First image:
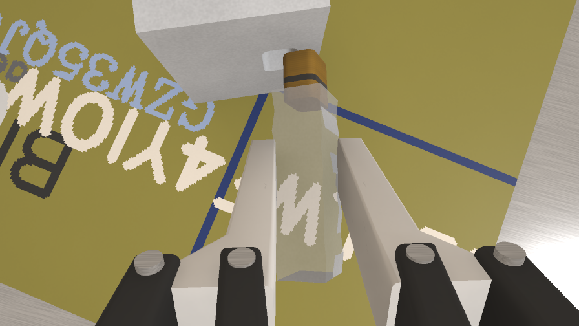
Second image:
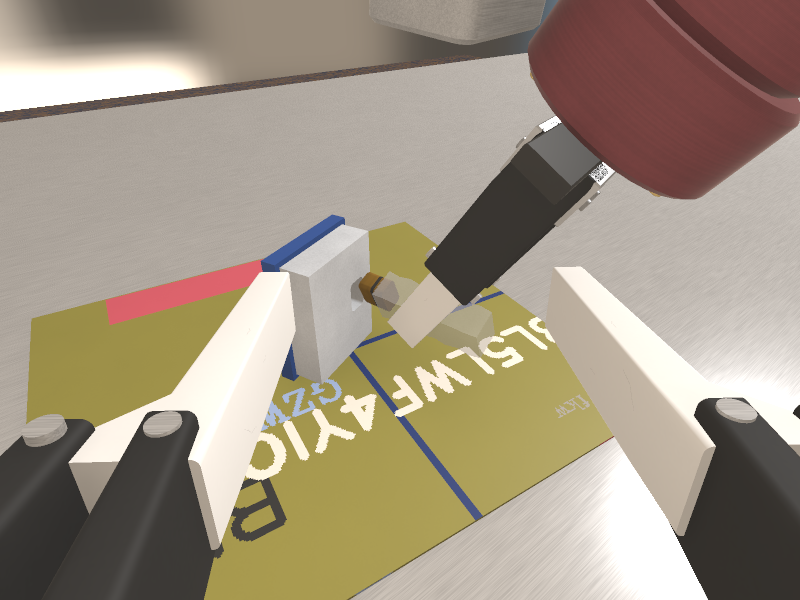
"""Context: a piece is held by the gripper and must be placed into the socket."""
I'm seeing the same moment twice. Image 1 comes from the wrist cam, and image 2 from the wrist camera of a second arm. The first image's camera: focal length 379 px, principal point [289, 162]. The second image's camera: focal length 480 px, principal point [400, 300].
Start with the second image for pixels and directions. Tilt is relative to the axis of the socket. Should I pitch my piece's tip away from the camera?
No.

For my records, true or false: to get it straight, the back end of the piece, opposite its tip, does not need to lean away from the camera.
False

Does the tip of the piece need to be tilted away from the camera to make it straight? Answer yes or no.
no

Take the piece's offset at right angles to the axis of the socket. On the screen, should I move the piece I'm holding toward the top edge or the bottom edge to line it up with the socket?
bottom

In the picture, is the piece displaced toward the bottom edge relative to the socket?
No

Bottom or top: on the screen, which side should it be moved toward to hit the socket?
bottom

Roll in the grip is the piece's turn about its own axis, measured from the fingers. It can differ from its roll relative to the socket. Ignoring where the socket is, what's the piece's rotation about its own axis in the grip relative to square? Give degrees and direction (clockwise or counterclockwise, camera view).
23° counterclockwise

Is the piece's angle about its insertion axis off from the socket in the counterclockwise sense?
Yes.

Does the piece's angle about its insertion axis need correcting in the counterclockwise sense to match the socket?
No.

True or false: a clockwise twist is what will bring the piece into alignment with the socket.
True

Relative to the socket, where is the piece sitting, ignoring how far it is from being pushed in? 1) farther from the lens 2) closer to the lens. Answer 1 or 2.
1

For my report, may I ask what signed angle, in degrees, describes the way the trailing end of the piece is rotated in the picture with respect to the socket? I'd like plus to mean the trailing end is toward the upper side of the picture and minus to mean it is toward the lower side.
-5°
